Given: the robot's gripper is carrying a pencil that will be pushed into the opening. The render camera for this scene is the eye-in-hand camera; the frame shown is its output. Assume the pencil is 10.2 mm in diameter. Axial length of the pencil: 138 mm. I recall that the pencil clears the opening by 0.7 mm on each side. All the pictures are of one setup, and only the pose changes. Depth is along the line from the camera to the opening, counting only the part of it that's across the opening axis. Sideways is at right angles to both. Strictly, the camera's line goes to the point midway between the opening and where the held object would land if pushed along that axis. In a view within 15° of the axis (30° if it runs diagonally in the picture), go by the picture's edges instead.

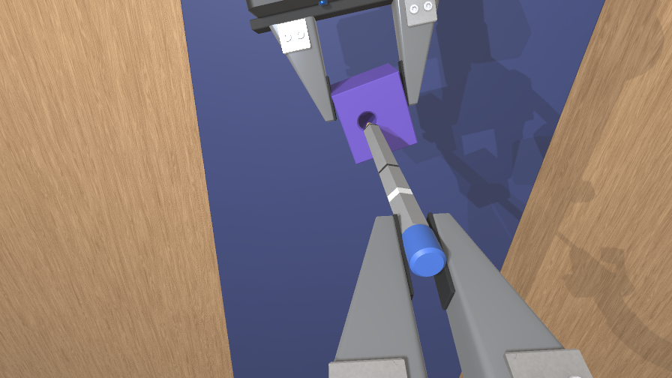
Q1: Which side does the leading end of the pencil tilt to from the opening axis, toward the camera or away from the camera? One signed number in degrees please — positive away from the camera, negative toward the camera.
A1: 0
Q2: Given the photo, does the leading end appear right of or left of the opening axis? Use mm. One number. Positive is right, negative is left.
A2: 0
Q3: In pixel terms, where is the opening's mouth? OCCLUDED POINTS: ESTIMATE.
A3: (367, 121)
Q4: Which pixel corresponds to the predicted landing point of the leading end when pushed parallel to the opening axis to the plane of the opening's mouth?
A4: (367, 121)

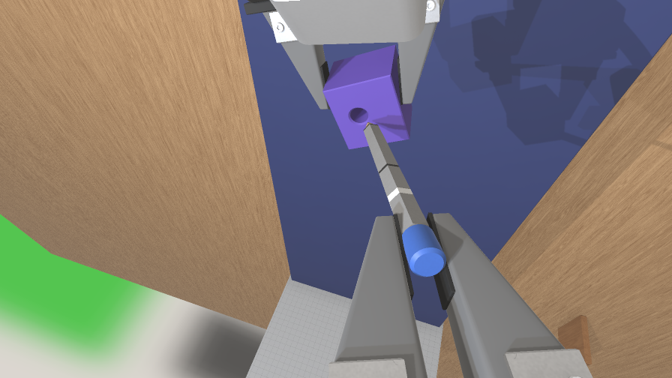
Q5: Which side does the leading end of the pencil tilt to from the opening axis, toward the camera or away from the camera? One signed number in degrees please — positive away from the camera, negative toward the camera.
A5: +23
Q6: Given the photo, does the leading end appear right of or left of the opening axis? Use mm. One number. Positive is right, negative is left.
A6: +7
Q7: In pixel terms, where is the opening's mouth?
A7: (358, 116)
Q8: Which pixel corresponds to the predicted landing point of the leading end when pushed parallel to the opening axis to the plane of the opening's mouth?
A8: (369, 118)

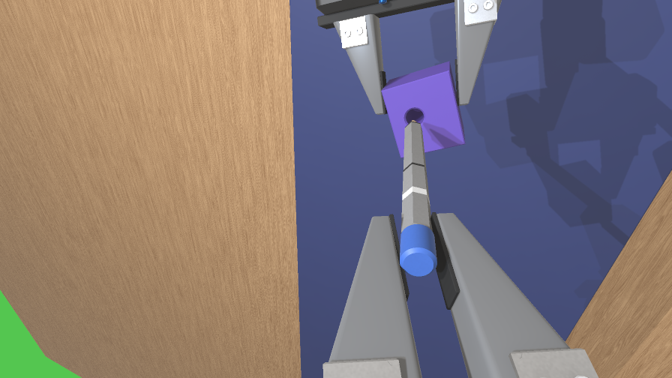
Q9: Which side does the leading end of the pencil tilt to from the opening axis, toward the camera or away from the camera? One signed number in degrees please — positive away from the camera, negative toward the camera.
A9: +2
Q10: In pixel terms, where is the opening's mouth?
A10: (414, 117)
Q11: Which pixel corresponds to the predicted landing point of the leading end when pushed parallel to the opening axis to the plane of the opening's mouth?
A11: (414, 115)

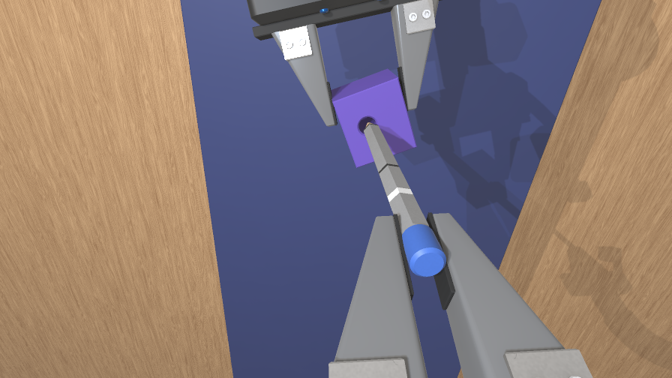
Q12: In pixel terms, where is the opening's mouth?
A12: (367, 126)
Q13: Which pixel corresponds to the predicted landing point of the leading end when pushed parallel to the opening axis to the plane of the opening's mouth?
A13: (367, 120)

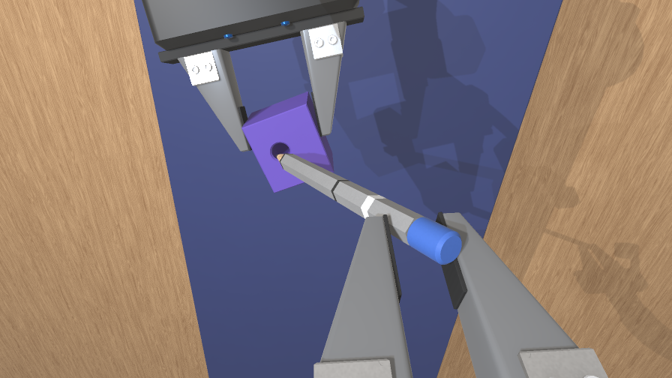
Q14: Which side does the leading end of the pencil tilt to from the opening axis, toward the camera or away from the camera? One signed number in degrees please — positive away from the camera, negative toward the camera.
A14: +17
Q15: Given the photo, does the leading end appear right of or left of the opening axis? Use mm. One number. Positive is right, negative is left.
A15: -2
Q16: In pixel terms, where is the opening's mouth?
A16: (280, 152)
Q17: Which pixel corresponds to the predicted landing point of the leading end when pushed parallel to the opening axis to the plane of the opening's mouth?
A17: (278, 149)

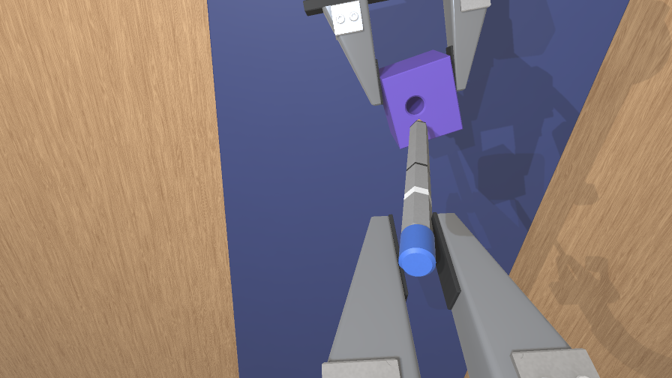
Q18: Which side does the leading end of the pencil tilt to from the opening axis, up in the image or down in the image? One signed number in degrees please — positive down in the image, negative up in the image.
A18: -1
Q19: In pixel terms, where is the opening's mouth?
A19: (415, 106)
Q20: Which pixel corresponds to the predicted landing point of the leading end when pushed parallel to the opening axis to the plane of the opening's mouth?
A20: (414, 115)

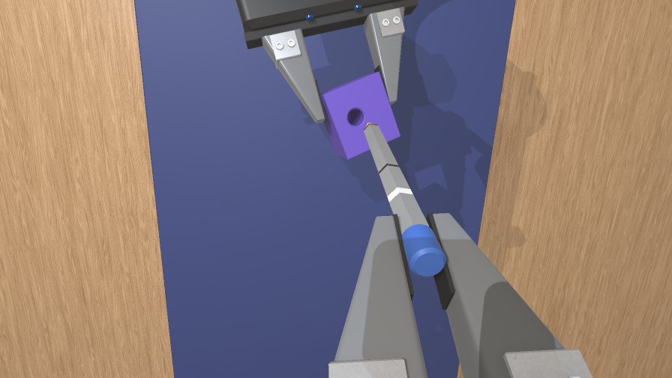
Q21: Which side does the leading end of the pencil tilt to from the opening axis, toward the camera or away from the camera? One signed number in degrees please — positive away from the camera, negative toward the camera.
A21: +10
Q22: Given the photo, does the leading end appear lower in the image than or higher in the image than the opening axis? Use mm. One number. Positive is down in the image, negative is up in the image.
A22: +3
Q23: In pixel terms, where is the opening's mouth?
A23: (356, 117)
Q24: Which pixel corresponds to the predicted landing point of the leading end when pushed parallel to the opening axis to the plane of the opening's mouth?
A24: (355, 121)

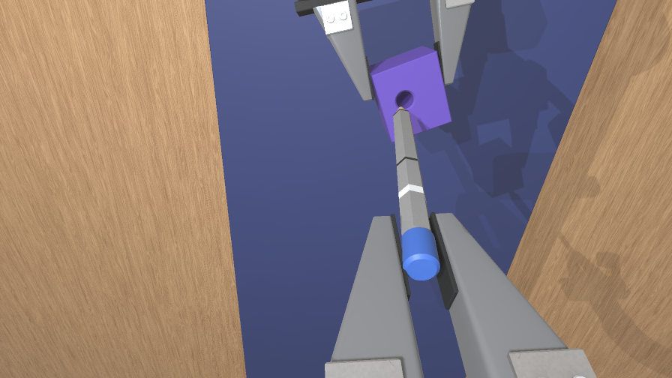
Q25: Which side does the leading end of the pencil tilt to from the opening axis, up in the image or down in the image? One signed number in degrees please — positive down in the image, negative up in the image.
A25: -5
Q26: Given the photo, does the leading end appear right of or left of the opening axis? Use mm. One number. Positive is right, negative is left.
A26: -7
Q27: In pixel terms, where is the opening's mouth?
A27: (405, 100)
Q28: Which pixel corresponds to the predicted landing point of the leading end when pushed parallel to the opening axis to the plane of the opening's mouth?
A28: (394, 99)
